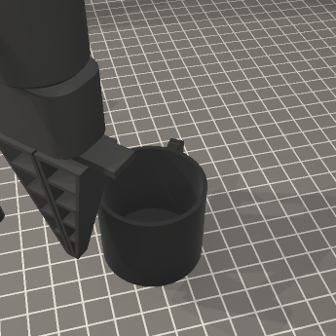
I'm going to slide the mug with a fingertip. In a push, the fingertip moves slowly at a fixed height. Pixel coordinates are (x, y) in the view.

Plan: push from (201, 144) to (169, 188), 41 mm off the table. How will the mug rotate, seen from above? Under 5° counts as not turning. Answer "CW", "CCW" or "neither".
neither
